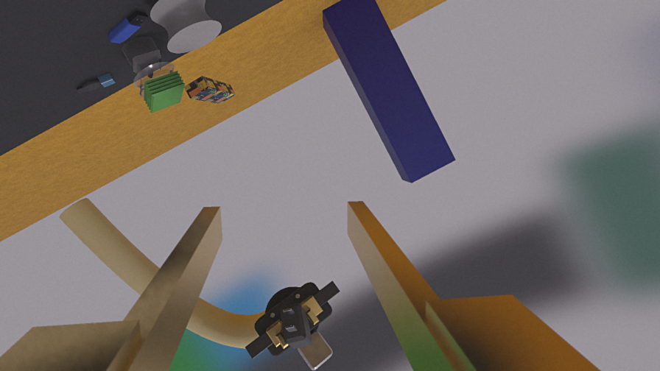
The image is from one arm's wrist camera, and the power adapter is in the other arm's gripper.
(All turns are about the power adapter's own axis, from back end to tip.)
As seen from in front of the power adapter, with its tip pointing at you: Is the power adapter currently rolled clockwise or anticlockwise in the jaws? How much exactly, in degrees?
24.8 degrees clockwise
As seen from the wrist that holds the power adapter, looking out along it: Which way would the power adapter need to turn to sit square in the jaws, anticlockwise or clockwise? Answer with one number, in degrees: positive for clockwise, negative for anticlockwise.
24.8
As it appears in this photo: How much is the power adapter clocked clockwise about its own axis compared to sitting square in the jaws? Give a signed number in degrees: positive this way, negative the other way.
24.8
